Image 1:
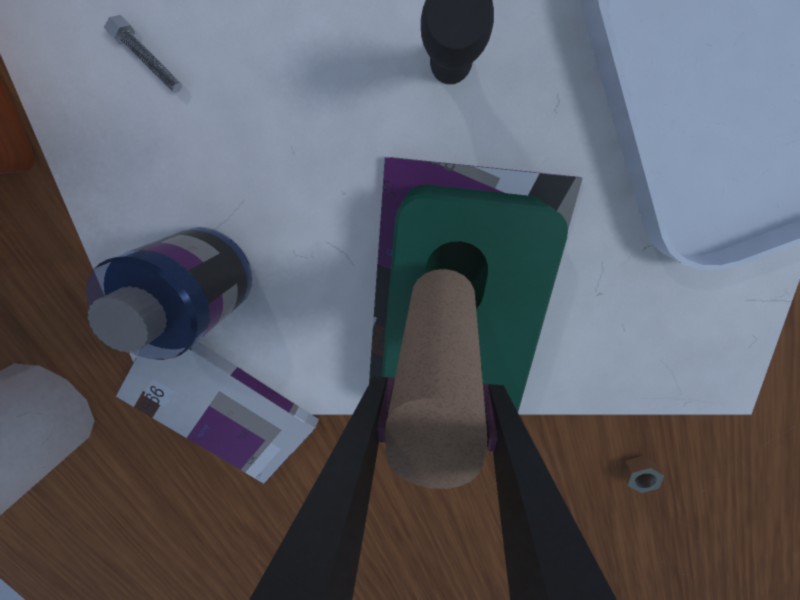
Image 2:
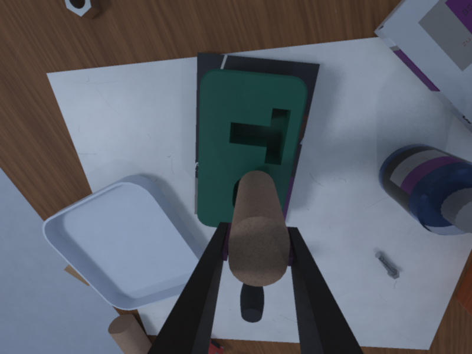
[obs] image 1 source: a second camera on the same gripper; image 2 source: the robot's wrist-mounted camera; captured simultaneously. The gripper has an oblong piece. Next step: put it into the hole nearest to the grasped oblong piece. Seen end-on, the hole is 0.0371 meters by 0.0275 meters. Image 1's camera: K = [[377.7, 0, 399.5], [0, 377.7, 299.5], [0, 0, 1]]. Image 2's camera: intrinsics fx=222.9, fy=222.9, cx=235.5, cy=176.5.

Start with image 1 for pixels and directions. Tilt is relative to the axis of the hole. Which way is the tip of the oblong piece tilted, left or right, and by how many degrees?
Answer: Right, 2 degrees
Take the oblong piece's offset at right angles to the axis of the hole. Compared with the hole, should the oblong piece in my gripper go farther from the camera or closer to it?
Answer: It should go closer to the camera.
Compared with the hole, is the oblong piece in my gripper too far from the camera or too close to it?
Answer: It's too far from the camera.
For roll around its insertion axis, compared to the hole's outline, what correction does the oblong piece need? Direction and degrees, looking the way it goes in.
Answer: Clockwise 5°
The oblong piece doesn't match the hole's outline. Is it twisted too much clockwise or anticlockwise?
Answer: anticlockwise
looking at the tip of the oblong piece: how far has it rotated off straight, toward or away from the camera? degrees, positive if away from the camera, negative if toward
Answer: -7°
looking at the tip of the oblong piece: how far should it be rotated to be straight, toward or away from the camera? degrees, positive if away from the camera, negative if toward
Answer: +7°
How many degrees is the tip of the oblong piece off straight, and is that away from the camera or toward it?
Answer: 7°, toward the camera
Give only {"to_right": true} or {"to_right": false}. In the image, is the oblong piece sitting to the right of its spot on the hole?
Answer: {"to_right": false}
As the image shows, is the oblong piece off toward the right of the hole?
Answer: No
